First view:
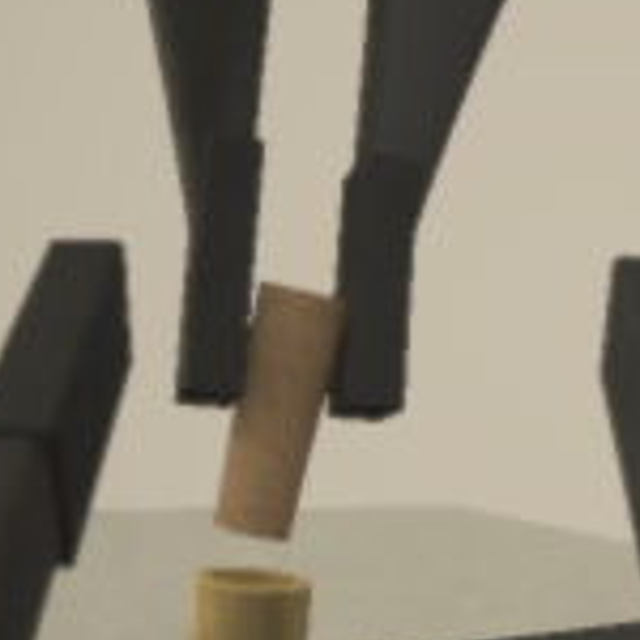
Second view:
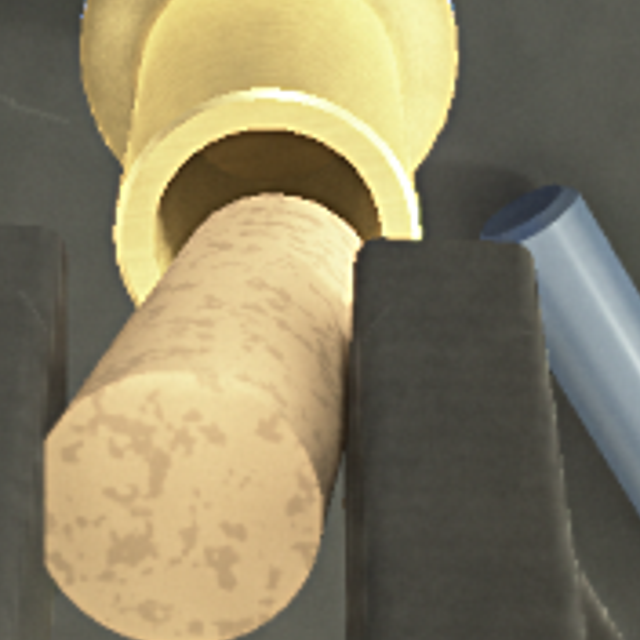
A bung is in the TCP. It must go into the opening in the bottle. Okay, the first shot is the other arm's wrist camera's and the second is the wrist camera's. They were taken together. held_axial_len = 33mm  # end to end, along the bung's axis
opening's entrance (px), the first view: (252, 577)
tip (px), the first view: (251, 530)
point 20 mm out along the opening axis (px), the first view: (264, 429)
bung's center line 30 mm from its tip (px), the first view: (299, 312)
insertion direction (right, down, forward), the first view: [-0.10, 0.99, -0.02]
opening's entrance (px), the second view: (268, 238)
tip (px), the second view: (277, 292)
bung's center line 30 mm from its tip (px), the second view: (186, 488)
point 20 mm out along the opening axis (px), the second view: (266, 358)
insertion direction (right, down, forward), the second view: [-0.12, -0.33, 0.94]
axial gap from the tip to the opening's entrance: 6.1 mm
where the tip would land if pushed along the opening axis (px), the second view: (277, 257)
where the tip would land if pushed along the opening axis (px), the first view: (247, 575)
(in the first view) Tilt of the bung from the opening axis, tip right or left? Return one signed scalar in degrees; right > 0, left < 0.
-7
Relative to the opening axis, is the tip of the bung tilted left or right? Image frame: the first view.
left
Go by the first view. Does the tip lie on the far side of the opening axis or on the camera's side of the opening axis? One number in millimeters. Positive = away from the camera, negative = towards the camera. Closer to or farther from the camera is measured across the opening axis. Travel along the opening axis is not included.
1.0
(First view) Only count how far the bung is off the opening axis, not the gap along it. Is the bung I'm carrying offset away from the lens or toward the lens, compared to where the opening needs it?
It's offset away from the lens.
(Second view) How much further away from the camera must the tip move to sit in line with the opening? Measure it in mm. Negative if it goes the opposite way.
-1.1
